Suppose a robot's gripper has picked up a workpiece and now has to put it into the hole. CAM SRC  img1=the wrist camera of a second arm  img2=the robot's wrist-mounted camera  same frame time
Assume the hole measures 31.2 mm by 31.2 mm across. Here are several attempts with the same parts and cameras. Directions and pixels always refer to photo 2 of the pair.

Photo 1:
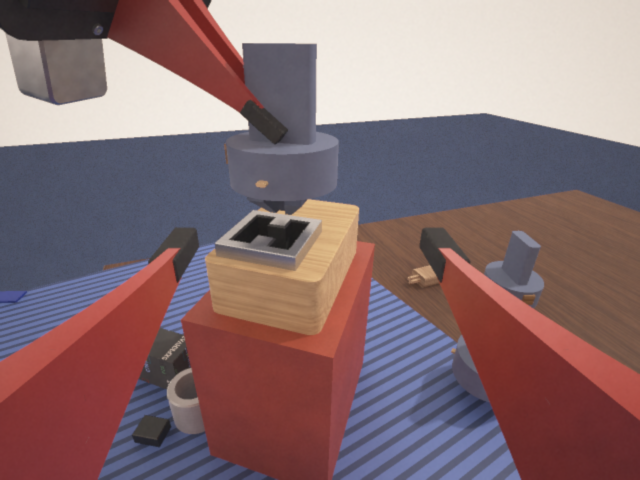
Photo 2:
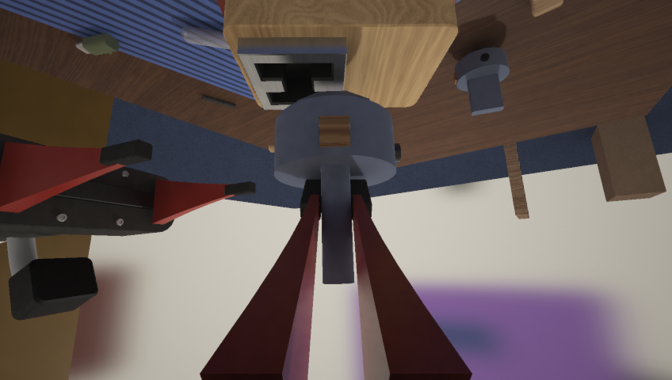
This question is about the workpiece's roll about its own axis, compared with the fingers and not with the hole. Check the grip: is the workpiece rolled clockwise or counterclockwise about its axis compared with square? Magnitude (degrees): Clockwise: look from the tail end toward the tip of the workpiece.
0°
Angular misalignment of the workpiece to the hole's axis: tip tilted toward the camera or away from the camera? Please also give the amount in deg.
0°
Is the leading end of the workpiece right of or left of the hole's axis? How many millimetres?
Right, 16.3 mm
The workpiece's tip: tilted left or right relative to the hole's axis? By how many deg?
0°
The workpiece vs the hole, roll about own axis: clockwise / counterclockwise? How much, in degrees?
Counterclockwise, 1°
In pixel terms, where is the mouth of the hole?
(298, 86)
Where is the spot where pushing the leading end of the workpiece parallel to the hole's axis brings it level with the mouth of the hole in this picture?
(332, 87)
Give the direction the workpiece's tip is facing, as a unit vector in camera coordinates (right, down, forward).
[-0.03, -0.98, 0.21]

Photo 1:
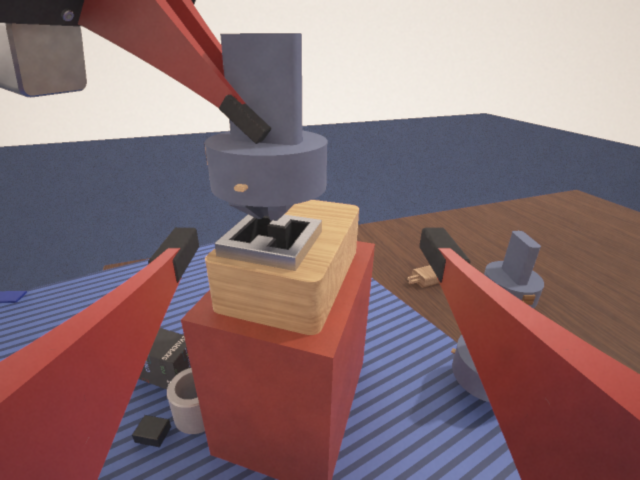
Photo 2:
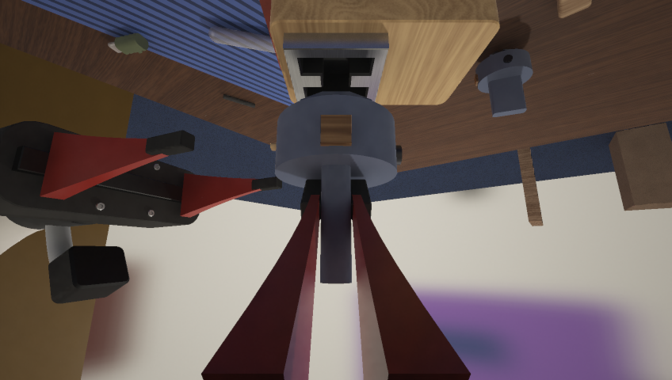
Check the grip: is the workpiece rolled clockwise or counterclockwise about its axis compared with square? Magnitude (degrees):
0°
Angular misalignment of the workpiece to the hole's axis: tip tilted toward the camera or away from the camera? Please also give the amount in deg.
0°
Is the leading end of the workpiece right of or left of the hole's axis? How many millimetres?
0.0 mm
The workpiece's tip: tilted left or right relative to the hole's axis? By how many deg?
0°
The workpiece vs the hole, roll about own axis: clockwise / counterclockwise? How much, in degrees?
0°
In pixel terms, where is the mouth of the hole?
(335, 81)
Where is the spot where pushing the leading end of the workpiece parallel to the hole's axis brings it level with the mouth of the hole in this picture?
(335, 81)
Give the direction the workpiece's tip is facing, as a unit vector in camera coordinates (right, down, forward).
[0.00, -0.98, 0.22]
